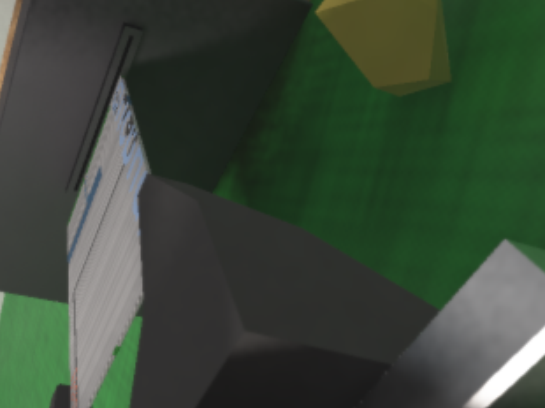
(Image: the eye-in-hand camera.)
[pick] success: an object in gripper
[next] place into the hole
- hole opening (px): (101, 120)
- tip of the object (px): (93, 155)
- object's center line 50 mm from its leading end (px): (102, 246)
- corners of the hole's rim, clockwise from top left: (128, 38), (132, 40), (78, 188), (74, 187)
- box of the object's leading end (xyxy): [68, 79, 121, 220]
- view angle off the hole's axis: 27 deg
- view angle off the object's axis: 26 deg
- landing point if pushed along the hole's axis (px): (91, 148)
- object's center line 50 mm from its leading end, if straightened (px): (111, 255)

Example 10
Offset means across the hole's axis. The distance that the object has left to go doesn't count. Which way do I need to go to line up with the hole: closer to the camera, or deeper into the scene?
Closer to the camera.

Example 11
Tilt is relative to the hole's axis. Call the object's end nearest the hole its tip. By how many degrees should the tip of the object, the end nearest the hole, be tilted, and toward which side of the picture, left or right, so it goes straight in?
2° to the left

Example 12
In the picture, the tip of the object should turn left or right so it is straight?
left

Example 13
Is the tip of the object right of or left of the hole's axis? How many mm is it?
left, 4.7 mm

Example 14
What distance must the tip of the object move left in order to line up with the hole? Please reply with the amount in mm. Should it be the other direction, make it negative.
-4.7

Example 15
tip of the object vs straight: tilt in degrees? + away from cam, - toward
+4°
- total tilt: 4 deg
